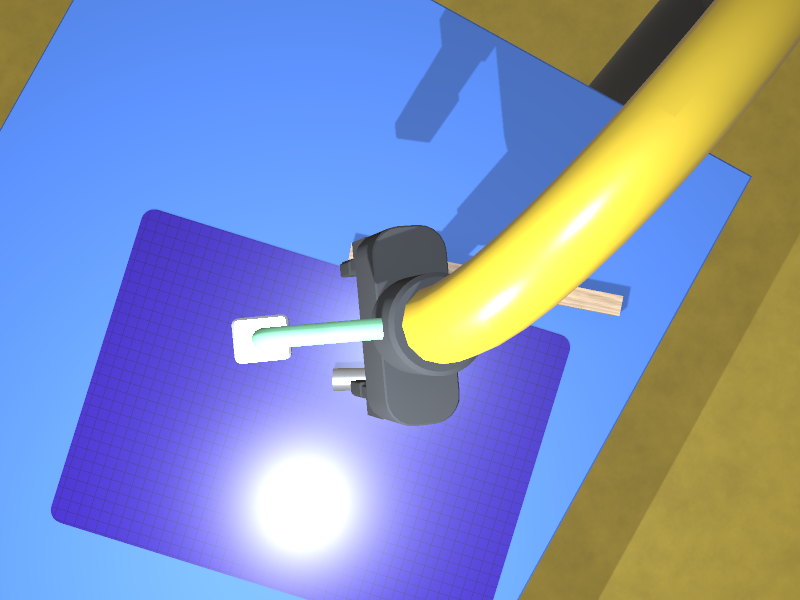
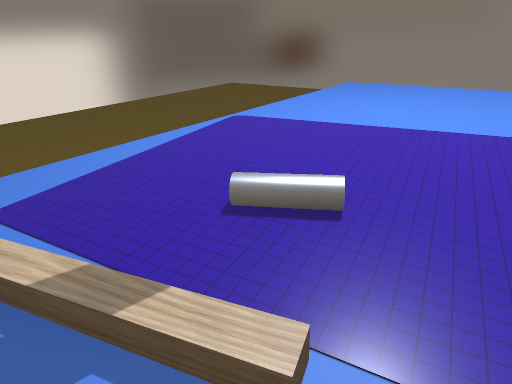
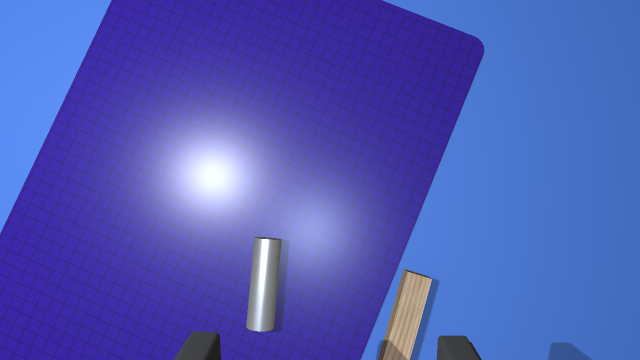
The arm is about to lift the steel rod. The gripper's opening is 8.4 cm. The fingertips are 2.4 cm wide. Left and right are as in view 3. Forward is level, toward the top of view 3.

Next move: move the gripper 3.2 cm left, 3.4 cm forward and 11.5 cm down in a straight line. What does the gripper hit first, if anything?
Nothing
